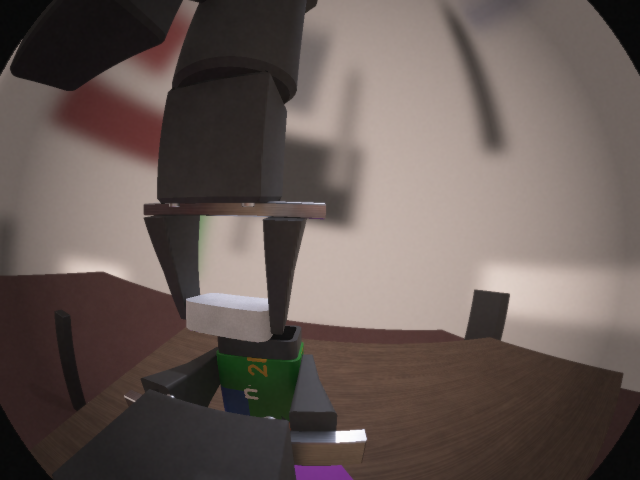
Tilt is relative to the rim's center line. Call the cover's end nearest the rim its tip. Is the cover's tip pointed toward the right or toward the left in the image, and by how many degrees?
Toward the left, 2°
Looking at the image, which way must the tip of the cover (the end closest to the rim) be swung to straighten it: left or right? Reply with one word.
right
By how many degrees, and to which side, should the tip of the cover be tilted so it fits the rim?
2° to the right
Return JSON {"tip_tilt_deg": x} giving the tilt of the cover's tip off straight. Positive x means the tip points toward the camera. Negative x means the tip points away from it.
{"tip_tilt_deg": -2}
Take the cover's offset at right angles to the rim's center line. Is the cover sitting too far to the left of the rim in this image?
Yes
